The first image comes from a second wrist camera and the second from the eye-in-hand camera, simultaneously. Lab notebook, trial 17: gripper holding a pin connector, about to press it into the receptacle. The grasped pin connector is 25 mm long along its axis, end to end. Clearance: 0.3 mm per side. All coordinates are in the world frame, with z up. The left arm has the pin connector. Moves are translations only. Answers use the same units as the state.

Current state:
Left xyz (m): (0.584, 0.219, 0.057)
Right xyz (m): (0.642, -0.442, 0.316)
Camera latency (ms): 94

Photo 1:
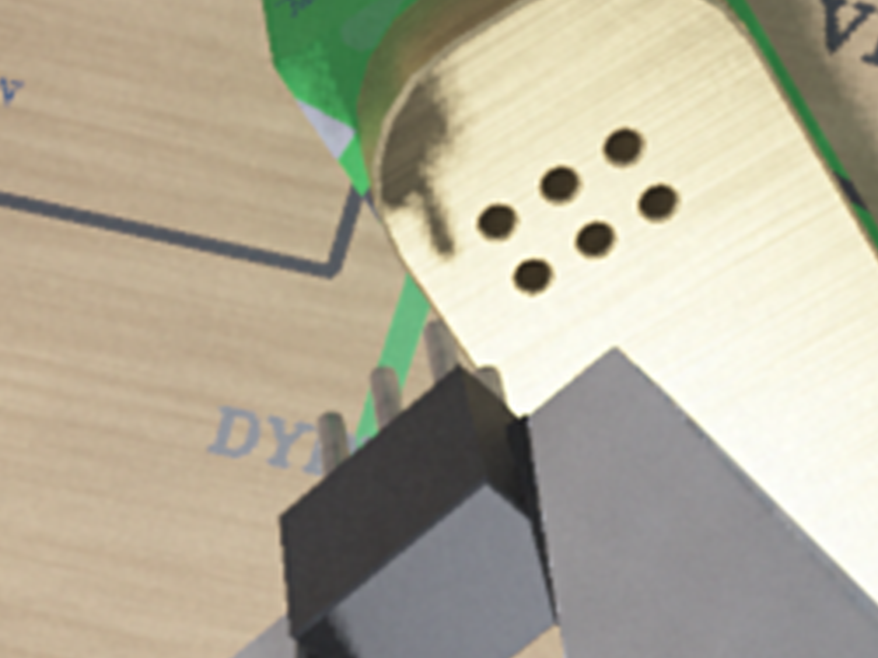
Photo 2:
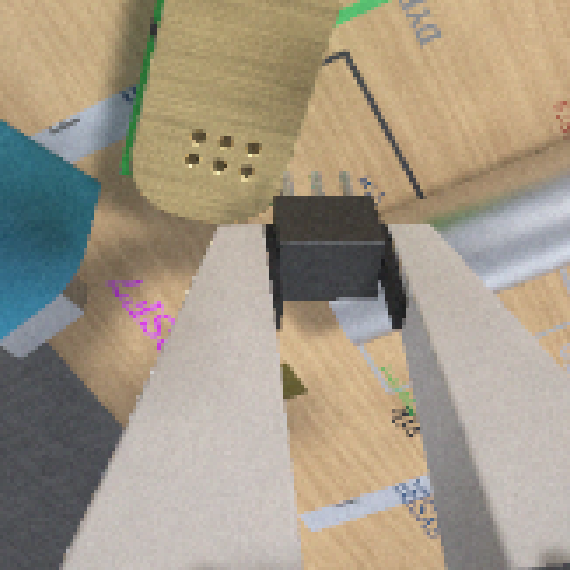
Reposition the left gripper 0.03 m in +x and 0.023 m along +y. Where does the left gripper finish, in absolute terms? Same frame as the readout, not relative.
(0.614, 0.242, 0.057)
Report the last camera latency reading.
94 ms
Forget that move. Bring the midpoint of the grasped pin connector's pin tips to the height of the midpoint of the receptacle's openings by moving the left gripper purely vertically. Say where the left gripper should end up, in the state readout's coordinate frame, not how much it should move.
(0.584, 0.219, 0.049)
